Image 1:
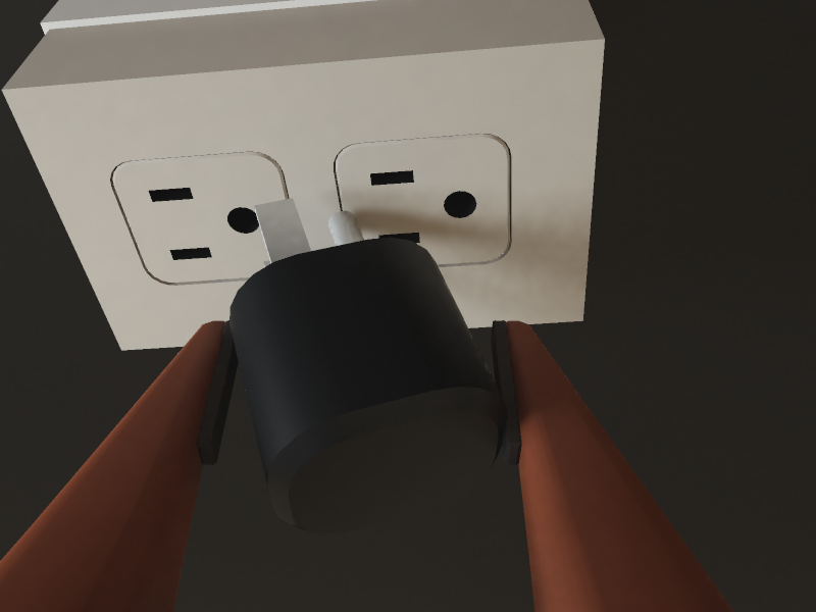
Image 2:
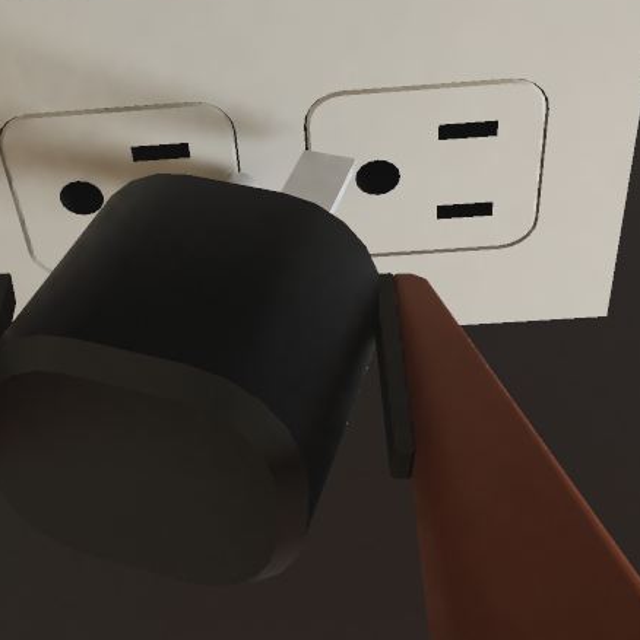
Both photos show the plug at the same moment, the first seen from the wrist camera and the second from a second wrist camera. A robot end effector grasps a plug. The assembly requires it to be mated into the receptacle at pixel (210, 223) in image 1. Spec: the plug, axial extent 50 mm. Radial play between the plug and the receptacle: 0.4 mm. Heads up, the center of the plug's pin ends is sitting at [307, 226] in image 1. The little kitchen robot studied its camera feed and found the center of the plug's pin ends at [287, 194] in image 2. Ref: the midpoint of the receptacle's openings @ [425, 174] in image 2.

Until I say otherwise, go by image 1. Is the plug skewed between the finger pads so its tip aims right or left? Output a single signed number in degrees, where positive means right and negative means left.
-18

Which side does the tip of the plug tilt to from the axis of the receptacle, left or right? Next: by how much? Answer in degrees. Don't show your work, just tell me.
left, 19 deg

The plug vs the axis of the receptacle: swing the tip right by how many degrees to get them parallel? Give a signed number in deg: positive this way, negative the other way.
+19

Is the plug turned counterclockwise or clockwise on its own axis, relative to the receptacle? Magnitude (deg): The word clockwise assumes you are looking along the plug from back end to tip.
clockwise, 5 deg

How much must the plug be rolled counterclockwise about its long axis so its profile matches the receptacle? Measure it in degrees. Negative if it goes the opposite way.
+5

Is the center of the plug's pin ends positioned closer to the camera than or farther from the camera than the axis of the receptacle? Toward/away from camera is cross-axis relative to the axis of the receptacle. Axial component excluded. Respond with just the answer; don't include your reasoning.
closer

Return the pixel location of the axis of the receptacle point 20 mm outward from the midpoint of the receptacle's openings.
[186, 299]

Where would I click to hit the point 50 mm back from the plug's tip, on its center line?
[395, 473]

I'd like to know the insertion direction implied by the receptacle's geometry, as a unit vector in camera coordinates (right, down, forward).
[0.00, -0.67, 0.74]

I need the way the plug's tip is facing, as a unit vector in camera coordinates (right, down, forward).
[-0.31, -0.71, 0.63]

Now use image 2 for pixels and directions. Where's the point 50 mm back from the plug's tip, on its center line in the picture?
[129, 479]

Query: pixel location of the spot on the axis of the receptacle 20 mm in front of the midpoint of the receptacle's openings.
[444, 284]

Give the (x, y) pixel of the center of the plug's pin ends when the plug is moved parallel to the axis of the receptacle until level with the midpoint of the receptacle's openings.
[287, 181]

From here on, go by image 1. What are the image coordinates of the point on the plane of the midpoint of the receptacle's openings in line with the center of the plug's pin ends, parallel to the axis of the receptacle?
[308, 217]

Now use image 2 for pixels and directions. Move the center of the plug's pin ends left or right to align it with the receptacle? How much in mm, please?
right, 17 mm

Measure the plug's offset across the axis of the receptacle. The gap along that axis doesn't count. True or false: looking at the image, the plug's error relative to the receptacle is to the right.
False

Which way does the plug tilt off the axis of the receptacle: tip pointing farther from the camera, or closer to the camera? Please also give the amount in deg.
farther, 9 deg

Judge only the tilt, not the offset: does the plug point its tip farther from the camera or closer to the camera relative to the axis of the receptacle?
farther
